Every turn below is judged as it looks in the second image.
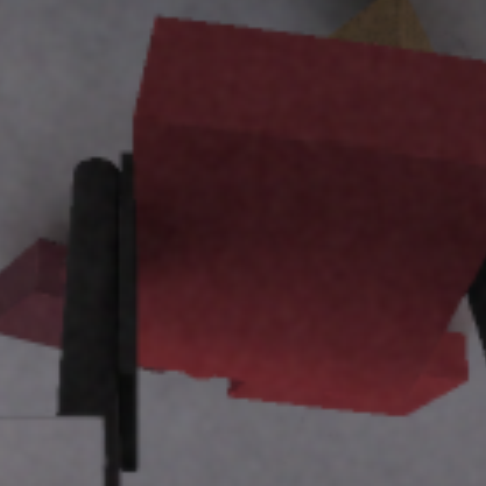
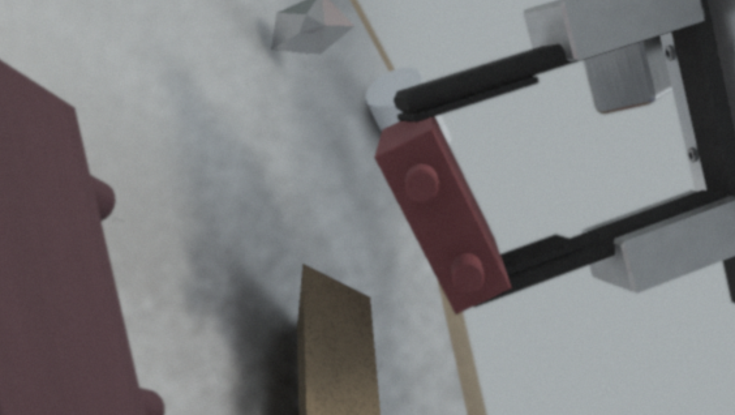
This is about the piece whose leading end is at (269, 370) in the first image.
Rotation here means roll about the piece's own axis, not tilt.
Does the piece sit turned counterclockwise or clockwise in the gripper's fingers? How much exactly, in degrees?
10 degrees counterclockwise
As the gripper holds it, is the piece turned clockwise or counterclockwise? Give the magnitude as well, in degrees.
10 degrees counterclockwise
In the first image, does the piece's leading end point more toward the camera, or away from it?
Away
